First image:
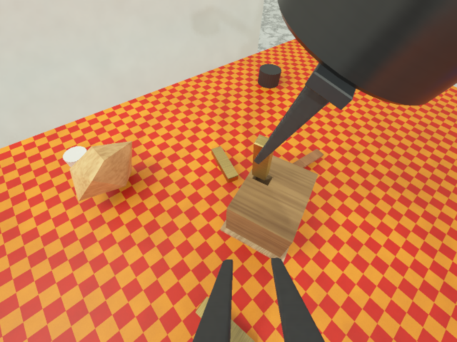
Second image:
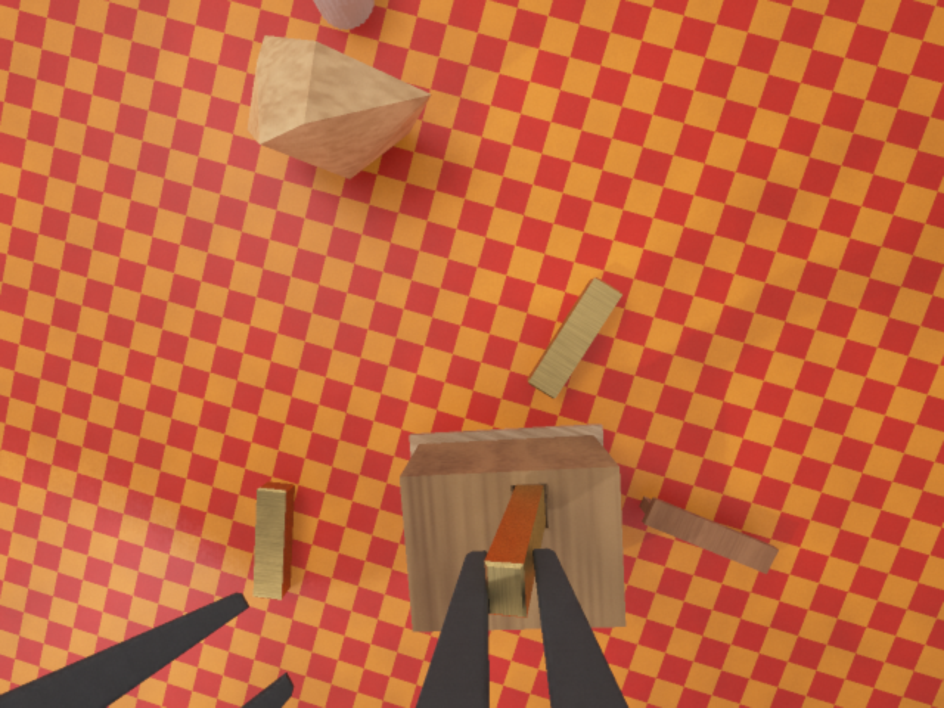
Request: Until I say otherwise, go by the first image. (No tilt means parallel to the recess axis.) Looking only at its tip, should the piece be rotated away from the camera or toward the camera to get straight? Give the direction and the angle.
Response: Toward the camera, 11°
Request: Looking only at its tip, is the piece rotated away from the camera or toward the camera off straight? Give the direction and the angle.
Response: Away from the camera, 11°
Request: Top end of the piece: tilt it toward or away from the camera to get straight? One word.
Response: away
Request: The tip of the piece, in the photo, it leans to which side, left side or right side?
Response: right
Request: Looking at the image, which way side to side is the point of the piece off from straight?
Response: Right
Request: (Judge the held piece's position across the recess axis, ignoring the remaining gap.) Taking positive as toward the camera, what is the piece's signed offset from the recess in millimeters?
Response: -0.9 mm
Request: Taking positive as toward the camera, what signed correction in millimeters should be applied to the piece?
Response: +0.9 mm
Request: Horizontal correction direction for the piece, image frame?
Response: right
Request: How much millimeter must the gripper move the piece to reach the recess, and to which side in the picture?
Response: 3.3 mm to the right
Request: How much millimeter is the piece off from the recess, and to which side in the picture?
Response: 3.3 mm to the left
